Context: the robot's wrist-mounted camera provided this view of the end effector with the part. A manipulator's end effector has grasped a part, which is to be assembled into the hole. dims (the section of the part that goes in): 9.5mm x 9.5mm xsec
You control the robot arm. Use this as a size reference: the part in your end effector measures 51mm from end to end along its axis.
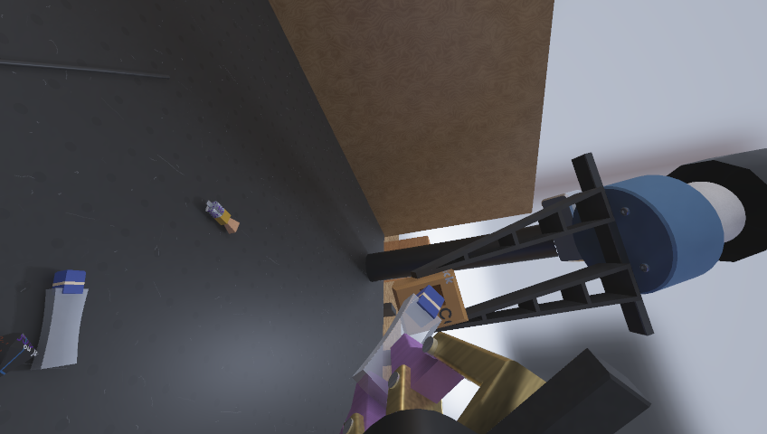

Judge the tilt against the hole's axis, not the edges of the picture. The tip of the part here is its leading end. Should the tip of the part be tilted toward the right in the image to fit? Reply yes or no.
no
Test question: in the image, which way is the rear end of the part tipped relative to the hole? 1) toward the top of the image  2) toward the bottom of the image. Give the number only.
2
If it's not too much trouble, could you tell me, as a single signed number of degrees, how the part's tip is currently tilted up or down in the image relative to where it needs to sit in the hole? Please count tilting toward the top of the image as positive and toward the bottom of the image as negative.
+26°
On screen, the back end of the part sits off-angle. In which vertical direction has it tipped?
Down
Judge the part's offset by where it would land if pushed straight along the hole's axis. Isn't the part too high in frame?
Yes
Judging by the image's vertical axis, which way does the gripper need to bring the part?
Down
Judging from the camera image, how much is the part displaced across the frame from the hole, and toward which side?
1.8 mm toward the left
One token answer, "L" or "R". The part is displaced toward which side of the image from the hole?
L
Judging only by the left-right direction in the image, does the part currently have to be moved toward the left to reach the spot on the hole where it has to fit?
No
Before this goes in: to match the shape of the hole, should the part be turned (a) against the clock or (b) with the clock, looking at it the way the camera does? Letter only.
b
